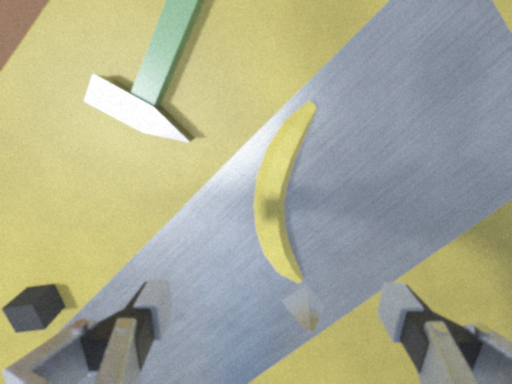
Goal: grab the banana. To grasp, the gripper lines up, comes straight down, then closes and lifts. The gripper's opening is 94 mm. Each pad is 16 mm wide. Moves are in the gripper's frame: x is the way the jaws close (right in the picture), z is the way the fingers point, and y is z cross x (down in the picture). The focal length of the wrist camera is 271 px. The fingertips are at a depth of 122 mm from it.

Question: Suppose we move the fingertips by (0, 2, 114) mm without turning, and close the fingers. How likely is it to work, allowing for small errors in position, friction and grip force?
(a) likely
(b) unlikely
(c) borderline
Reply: c

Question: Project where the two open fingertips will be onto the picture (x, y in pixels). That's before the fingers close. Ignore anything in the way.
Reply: (211, 203) and (321, 204)
